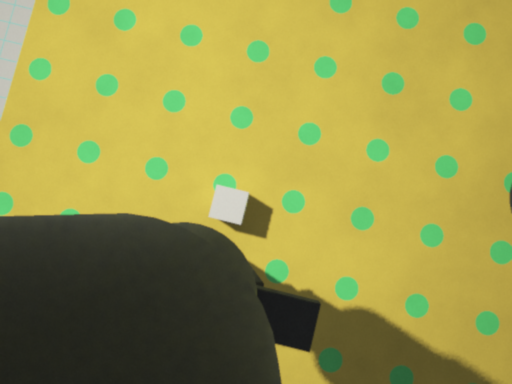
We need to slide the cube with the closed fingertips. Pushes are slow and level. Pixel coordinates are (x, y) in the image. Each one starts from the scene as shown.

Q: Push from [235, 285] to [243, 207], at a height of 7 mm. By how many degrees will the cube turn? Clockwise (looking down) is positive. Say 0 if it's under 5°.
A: -27

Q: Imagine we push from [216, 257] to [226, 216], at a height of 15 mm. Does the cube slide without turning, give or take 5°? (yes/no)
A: yes

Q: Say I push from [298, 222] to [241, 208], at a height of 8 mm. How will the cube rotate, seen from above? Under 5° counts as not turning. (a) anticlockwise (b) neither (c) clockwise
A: b

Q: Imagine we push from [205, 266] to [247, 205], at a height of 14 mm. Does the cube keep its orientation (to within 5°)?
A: No.

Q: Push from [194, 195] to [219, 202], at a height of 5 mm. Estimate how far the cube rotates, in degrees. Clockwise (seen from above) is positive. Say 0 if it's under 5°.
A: 0

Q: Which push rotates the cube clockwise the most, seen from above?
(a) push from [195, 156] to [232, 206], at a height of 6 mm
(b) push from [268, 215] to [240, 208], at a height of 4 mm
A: (a)

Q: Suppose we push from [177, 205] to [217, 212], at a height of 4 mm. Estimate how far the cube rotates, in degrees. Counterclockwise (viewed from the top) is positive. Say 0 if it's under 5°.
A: 12

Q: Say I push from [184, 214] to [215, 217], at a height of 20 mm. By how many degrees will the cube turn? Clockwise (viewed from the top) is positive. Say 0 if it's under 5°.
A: -23

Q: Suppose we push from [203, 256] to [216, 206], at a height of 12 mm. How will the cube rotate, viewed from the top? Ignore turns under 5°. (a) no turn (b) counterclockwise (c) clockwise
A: c

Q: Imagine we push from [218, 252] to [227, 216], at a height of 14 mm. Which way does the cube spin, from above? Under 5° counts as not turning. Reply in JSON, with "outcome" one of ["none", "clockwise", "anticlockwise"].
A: {"outcome": "none"}

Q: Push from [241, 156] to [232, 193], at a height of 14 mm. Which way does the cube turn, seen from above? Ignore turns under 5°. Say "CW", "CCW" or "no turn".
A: no turn

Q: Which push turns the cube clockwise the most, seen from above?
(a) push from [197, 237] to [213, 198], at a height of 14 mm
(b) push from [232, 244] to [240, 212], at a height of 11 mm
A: (a)
